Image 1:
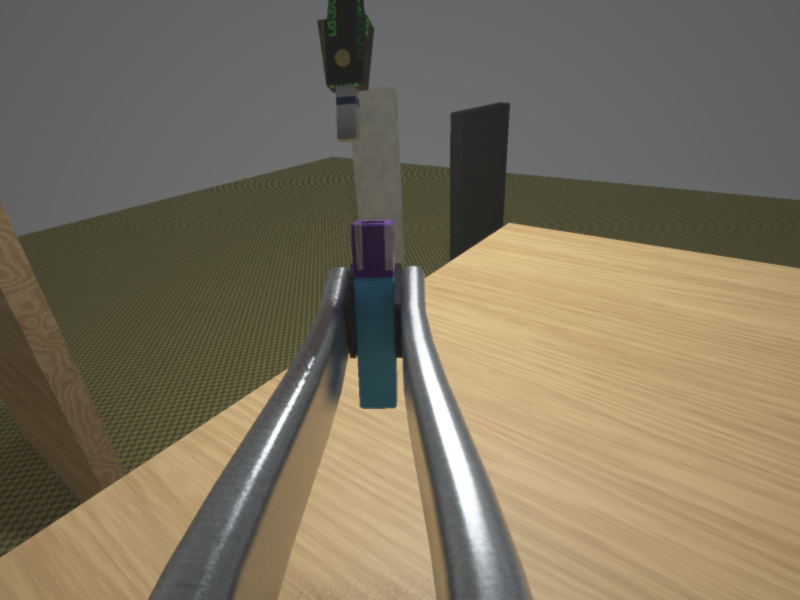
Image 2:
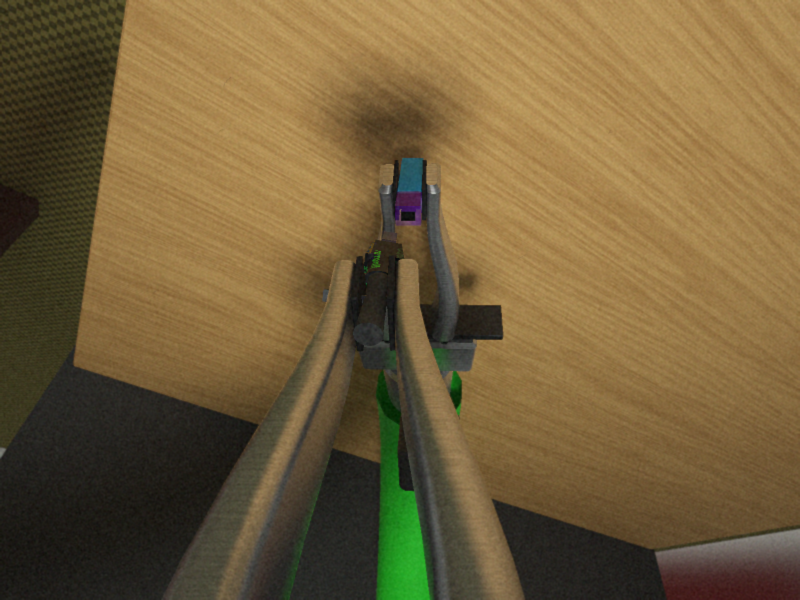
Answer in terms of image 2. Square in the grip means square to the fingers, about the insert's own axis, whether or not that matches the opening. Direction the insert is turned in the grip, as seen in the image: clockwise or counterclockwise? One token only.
clockwise

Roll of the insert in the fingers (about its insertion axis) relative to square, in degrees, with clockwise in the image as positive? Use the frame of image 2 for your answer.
10°

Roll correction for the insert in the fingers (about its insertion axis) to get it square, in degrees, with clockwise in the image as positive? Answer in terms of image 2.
-10°

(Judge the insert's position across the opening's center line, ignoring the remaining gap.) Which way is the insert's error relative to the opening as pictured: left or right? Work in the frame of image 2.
Left

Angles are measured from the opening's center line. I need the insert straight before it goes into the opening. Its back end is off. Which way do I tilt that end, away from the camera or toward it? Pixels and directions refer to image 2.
Away from the camera.

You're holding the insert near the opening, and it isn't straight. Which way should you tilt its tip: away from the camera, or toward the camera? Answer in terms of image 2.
toward

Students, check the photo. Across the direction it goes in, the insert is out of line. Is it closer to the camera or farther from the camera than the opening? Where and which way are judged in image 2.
Closer

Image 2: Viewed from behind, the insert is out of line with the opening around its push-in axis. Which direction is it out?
Clockwise

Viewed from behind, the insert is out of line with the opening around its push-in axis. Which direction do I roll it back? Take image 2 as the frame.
Counterclockwise
